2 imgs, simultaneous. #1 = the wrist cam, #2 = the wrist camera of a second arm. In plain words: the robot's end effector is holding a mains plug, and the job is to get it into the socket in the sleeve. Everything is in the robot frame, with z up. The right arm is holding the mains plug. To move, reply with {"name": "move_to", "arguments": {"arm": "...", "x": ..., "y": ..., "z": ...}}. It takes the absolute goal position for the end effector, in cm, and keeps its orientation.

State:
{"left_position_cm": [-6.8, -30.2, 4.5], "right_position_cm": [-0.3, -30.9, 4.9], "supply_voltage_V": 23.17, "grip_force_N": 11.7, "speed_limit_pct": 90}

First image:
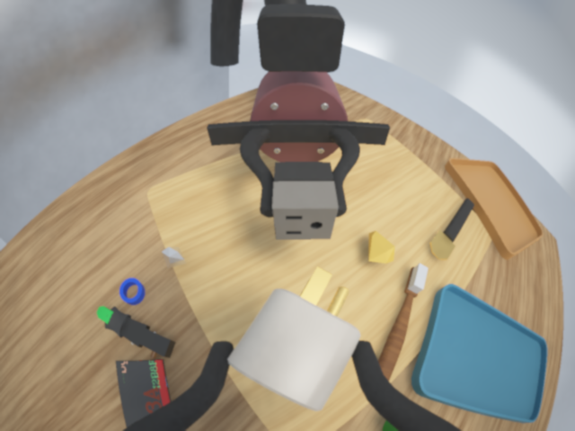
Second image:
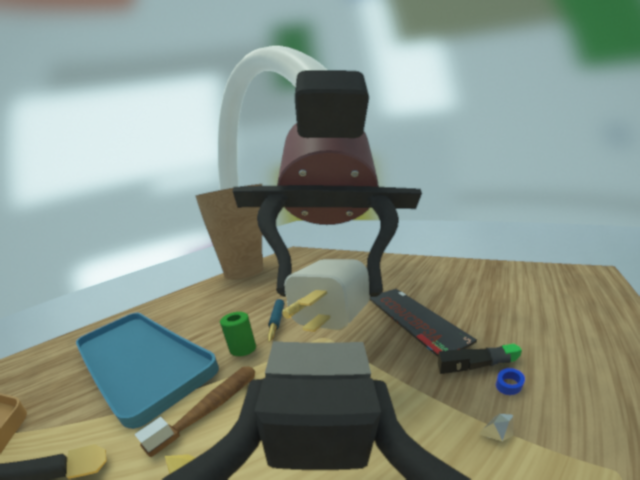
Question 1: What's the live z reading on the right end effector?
4.9
